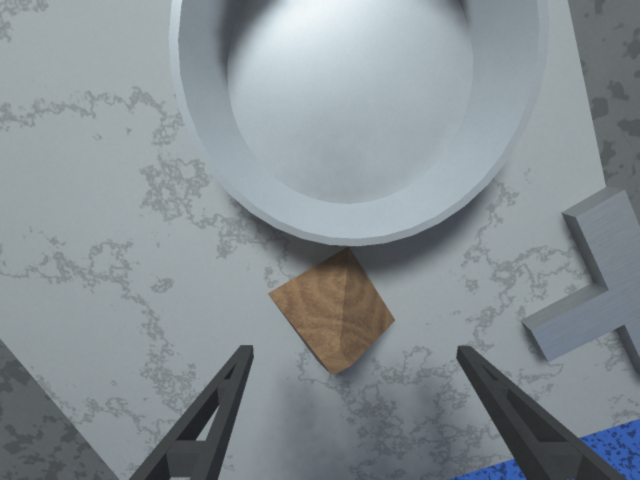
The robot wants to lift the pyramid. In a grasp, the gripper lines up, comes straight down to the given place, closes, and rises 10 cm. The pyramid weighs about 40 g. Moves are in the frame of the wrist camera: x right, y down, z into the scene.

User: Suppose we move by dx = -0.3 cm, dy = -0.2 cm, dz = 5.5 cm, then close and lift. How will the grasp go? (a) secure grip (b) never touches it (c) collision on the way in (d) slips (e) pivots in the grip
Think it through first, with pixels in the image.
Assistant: Open fingertips: (268, 313) and (409, 313)
Their height above the table: 2.2 cm
Way in: clear.
The fingers overlap it by 3.0 cm from their tips.
They meet a corner or a slope.
That's too steep for friction to hold.
Answer: d

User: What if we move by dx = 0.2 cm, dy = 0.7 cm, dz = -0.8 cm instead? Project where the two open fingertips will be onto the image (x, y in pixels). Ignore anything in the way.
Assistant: (253, 380) and (471, 380)

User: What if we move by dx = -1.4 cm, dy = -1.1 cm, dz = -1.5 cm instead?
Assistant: (201, 331) and (432, 331)

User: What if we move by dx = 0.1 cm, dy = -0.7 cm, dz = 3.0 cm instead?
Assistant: (269, 315) and (433, 315)

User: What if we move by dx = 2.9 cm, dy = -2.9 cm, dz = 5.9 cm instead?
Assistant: (328, 261) and (466, 261)

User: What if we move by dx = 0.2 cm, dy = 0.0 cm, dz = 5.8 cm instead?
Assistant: (277, 315) and (415, 315)

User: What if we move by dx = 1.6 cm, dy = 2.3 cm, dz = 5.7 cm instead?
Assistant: (305, 358) and (443, 358)

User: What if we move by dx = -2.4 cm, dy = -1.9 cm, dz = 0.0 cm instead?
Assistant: (189, 300) and (392, 300)
